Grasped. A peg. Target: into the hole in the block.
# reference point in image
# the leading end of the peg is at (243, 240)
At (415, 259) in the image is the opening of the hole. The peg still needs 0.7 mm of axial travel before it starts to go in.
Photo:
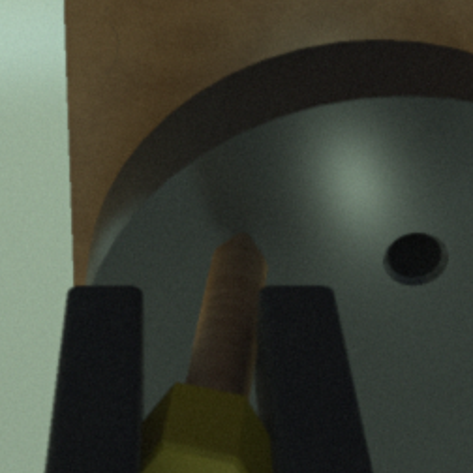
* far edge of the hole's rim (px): (420, 281)
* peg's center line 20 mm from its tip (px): (224, 348)
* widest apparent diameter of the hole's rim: 55 px
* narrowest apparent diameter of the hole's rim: 44 px
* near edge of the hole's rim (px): (411, 237)
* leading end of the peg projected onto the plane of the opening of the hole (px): (243, 236)
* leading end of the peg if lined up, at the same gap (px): (417, 262)
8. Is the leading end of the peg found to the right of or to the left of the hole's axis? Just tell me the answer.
left
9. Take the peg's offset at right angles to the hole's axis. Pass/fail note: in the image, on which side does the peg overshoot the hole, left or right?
Left
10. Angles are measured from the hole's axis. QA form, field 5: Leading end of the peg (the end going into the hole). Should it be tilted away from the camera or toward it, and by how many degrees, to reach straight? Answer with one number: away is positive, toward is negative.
-4°
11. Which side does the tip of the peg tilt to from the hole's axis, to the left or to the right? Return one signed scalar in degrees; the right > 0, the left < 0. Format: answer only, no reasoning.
12
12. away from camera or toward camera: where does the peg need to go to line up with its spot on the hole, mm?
away from camera, 11 mm
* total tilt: 13°
